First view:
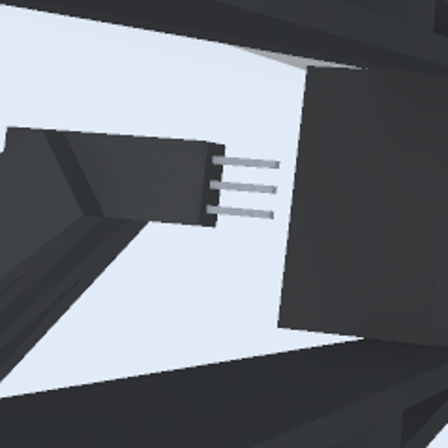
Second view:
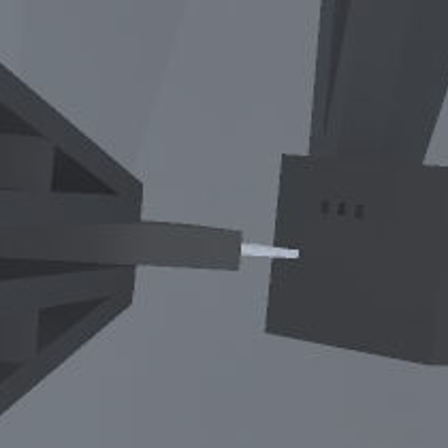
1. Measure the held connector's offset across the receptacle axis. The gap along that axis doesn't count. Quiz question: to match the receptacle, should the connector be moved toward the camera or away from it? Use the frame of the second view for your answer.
Away from it
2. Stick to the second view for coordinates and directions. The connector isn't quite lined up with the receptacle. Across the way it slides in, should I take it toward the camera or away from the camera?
away
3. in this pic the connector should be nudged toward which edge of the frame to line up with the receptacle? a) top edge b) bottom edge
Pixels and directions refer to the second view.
a
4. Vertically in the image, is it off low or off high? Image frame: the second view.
Low
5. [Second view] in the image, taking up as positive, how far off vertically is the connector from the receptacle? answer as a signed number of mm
-4.5 mm
